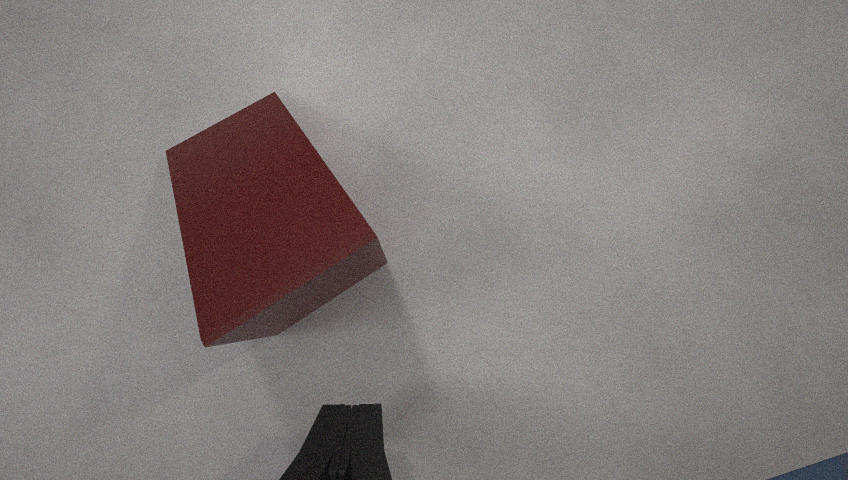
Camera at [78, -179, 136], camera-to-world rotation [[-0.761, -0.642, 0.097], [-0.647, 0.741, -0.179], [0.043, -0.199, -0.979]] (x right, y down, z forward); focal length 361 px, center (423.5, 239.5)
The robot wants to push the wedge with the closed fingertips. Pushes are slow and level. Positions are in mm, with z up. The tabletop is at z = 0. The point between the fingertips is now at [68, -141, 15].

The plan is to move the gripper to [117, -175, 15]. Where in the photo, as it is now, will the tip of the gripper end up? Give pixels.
[315, 246]

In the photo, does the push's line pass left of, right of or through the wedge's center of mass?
Right of it

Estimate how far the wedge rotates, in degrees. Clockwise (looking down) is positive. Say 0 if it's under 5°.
-7
